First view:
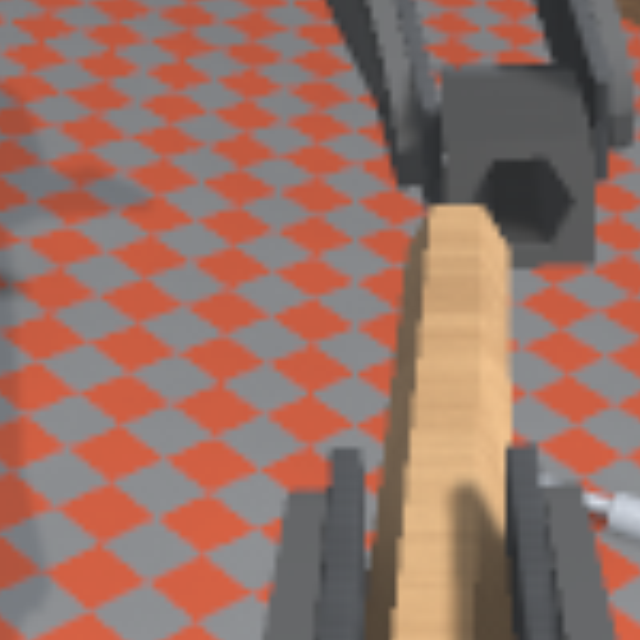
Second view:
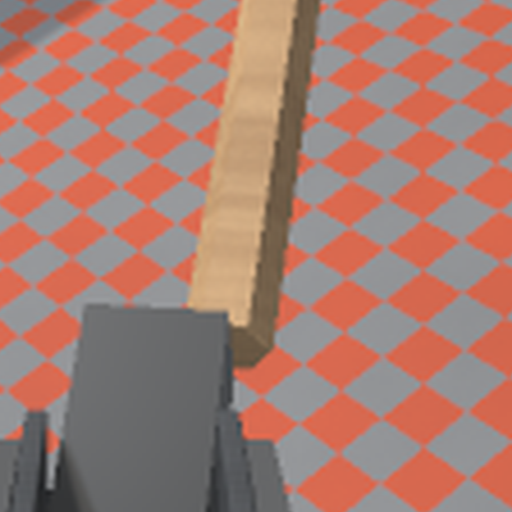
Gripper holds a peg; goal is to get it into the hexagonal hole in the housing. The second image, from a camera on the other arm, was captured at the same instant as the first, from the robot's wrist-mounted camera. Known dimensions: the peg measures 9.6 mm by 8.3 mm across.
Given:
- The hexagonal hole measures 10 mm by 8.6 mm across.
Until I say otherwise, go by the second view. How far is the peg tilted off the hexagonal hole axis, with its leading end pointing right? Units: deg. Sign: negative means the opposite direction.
-2
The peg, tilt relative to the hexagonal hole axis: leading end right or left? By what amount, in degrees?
Left, 2 degrees
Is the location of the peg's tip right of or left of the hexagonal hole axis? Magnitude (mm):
Right, 6.6 mm
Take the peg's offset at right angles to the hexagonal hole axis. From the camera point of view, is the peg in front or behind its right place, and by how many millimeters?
Behind, 2.5 mm
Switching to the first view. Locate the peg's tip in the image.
(457, 246)
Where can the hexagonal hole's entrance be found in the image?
(520, 205)
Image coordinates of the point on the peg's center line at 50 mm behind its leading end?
(446, 470)
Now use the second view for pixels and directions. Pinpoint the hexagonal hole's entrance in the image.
(161, 342)
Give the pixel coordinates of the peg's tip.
(226, 348)
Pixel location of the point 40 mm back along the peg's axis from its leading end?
(270, 64)
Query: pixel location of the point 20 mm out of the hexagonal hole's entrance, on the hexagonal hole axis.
(183, 188)
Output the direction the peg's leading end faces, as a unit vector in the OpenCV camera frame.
[-0.17, 0.80, -0.57]
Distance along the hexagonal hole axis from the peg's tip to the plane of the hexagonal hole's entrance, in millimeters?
1.7 mm
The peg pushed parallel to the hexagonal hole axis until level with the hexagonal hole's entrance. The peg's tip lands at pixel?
(224, 362)
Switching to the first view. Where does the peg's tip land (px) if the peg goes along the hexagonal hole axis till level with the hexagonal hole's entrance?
(457, 240)
